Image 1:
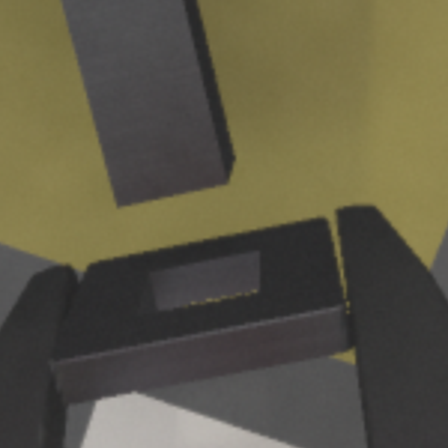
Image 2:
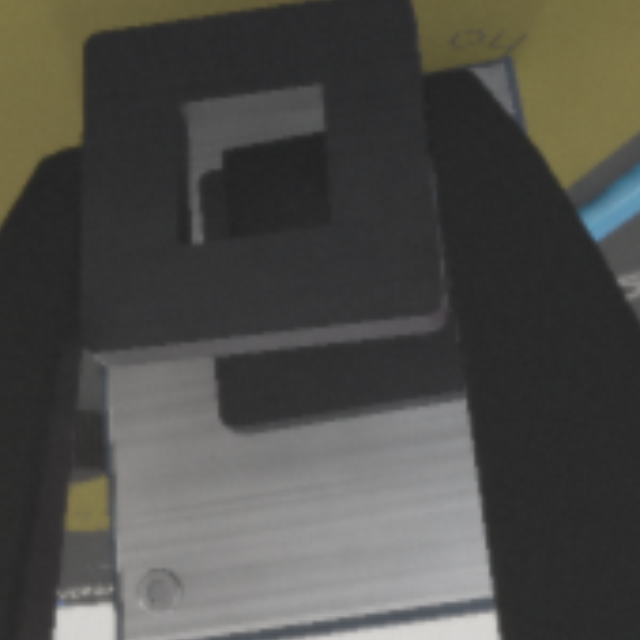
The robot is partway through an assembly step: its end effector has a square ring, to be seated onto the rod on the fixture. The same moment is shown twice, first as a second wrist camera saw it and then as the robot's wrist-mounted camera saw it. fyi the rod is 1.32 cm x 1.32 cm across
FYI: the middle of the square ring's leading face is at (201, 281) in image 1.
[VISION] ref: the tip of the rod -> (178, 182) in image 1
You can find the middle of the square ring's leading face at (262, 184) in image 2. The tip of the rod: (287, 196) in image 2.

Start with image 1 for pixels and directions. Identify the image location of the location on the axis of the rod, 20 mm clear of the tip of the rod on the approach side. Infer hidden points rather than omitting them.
(217, 335)

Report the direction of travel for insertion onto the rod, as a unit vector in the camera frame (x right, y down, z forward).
[-0.23, -0.94, -0.24]

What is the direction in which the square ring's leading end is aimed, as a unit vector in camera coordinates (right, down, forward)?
[-0.21, -0.94, -0.28]

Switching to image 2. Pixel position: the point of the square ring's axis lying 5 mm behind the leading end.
(251, 164)

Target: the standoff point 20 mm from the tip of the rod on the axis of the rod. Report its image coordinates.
(241, 125)

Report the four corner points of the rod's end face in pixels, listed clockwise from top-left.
(221, 150), (341, 127), (357, 245), (232, 267)

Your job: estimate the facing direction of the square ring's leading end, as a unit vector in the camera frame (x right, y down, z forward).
[0.19, 0.44, 0.88]

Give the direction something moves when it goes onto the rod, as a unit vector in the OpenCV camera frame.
[0.21, 0.40, 0.89]

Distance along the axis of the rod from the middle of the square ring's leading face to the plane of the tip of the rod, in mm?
11.8 mm

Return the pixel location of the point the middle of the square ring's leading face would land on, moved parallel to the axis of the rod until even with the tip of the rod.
(289, 222)

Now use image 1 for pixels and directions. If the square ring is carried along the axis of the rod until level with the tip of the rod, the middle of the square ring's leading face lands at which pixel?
(177, 188)

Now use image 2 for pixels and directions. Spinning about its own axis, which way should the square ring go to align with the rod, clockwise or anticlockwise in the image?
It should go anticlockwise.

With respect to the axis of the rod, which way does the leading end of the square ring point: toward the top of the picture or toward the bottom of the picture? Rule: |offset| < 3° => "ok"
ok

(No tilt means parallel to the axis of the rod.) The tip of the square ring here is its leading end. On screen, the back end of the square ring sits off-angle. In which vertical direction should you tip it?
Down

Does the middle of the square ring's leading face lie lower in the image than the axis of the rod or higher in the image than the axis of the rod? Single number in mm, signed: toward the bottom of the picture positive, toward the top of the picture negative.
2.9

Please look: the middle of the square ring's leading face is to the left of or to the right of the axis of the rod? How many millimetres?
Right, 0.2 mm

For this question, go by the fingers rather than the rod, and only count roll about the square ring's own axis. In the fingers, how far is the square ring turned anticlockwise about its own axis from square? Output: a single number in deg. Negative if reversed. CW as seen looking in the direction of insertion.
-3
